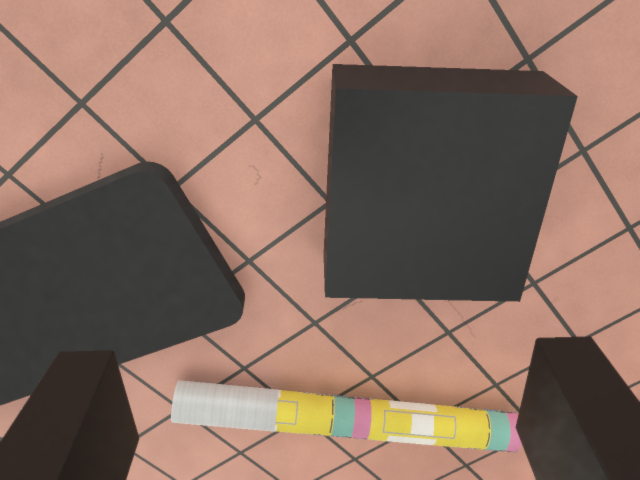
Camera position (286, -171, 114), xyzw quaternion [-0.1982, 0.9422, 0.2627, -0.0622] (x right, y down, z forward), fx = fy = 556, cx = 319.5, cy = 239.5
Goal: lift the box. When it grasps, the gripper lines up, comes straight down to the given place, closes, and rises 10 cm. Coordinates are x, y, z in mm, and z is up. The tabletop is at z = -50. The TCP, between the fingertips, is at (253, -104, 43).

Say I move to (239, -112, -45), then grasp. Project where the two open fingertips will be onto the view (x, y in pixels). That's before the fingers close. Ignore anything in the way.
(258, 177) and (485, 170)

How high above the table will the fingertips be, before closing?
5 mm

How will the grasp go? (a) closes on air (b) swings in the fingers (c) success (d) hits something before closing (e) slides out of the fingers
d
